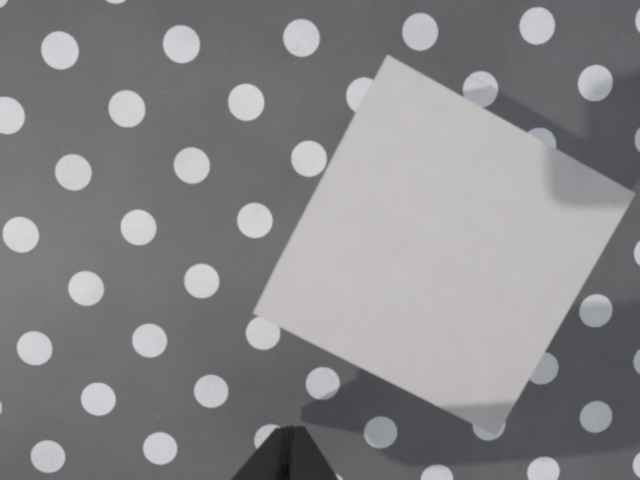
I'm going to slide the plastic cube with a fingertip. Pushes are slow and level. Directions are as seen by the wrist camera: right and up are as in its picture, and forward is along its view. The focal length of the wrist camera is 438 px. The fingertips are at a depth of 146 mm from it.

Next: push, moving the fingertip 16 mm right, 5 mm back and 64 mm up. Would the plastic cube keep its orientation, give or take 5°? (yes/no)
no

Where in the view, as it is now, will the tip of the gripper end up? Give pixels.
(340, 242)

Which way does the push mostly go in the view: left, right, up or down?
up

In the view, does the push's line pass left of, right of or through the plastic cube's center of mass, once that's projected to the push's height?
Left of it
